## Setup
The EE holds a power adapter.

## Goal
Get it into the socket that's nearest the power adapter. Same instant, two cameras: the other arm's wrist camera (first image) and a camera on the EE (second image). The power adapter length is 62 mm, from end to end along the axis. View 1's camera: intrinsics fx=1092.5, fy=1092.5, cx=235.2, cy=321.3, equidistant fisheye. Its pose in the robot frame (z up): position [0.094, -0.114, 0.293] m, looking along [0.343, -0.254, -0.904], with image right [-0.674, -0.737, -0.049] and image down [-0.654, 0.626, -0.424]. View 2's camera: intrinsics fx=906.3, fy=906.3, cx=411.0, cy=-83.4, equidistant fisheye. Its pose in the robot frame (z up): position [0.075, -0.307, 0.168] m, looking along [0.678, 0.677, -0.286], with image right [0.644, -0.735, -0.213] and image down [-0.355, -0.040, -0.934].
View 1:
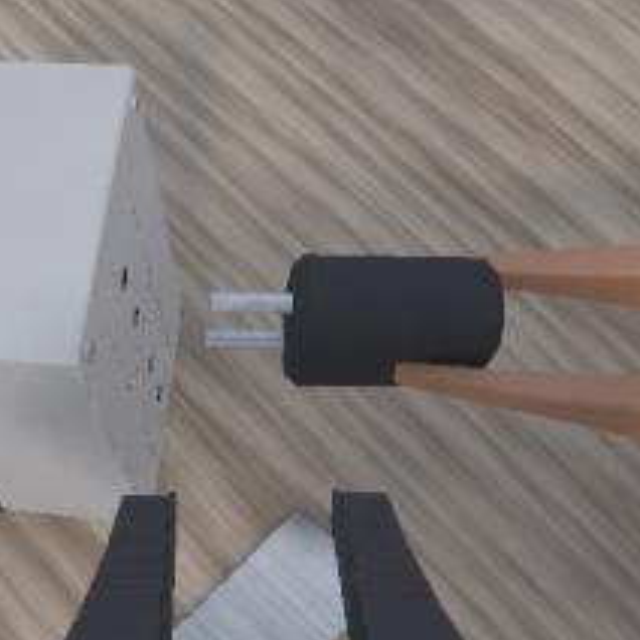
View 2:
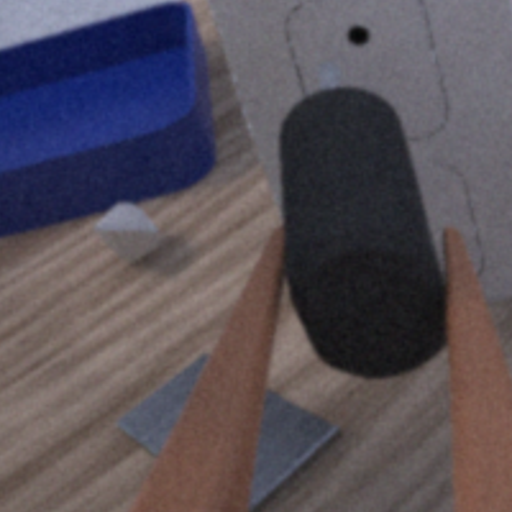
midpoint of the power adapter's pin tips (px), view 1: (206, 320)
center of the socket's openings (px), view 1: (130, 298)
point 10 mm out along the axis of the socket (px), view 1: (174, 301)
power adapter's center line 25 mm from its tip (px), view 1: (320, 321)
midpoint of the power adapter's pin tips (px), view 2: (340, 105)
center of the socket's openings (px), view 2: (368, 72)
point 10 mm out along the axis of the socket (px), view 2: (366, 92)
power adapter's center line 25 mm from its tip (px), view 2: (351, 177)
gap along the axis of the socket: 0.0178 m
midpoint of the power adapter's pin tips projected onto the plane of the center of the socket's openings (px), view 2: (345, 68)
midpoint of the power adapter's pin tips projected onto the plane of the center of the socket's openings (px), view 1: (125, 314)

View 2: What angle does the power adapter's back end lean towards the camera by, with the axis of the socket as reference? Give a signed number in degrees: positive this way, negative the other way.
-3.7

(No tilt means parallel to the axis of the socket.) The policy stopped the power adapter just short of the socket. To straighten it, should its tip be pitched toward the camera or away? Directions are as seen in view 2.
Its tip should be pitched away from the camera.

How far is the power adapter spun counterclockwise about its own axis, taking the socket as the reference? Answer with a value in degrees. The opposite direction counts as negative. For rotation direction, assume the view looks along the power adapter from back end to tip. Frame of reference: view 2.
0.4

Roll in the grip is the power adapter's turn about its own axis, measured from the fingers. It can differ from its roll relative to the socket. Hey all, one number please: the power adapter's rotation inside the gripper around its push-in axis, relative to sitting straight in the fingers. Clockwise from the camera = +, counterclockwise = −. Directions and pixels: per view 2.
-12.4°

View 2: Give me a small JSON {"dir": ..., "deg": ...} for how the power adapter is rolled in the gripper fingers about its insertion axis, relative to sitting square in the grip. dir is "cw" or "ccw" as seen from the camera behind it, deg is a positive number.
{"dir": "ccw", "deg": 12.4}

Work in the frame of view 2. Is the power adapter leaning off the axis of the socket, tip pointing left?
yes

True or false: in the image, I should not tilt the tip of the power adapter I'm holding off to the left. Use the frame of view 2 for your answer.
True

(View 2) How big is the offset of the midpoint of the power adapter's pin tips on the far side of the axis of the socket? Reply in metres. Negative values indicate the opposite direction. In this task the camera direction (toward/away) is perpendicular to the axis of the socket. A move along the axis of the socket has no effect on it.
-0.0002

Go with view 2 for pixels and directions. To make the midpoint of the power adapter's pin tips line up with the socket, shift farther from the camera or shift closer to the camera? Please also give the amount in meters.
0.0002 m farther

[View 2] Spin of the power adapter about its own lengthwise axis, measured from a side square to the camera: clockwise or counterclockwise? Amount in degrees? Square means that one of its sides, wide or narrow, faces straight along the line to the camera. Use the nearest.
7.4° counterclockwise

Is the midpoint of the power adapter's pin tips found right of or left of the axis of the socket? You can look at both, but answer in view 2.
left
